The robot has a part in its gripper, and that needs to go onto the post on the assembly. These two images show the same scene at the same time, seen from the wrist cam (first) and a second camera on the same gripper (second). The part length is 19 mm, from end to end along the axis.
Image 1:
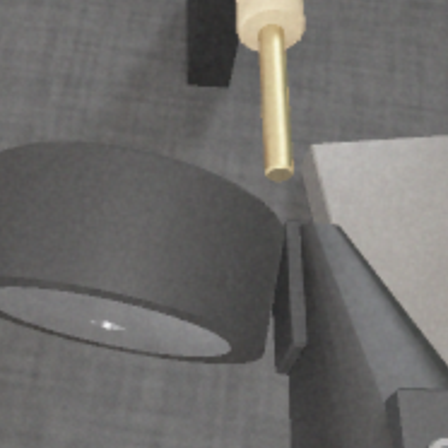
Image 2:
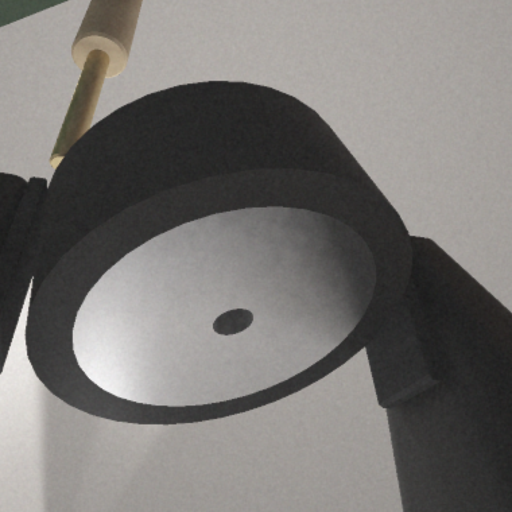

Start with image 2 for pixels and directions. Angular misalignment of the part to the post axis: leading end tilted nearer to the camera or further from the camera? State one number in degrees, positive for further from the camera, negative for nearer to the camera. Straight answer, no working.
12
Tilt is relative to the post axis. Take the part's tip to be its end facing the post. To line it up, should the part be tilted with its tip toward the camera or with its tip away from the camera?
Tilt it 12° with its tip toward the camera.
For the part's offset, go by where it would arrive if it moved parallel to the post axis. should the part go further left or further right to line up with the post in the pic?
further left
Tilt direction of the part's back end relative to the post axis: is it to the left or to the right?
Right
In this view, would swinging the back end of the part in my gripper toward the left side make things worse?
No
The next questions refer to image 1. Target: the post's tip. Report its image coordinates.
(279, 174)
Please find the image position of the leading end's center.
(134, 206)
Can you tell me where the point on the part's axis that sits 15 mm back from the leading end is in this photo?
(113, 297)
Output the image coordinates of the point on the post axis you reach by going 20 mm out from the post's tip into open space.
(285, 286)
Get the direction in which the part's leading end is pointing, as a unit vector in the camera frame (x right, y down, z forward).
[0.20, -0.94, 0.27]
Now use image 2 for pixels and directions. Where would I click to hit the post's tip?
(63, 164)
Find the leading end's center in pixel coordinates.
(203, 212)
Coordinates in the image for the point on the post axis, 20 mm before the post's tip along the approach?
(25, 279)
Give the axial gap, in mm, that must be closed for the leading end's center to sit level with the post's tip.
6.4 mm
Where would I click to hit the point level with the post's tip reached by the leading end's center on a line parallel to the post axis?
(203, 181)
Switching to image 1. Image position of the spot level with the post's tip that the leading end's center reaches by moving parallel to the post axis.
(135, 172)
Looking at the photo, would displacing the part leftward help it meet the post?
No
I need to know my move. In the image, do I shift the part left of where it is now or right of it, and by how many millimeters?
Right of it, 23.2 mm
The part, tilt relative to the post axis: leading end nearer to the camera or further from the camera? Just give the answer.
Nearer
